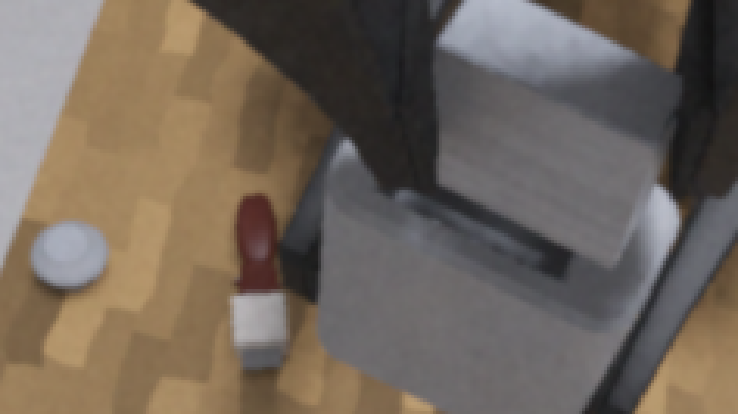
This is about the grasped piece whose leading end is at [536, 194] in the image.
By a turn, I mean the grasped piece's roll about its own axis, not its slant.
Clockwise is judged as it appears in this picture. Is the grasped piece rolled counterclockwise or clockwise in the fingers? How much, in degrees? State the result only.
clockwise, 25°

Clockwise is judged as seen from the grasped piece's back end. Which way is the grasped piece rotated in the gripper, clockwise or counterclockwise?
clockwise

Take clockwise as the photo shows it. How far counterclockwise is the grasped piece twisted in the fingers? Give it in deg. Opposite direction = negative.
-25

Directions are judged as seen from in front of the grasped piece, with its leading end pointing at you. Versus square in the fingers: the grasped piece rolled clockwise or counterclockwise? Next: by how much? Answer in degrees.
counterclockwise, 25°
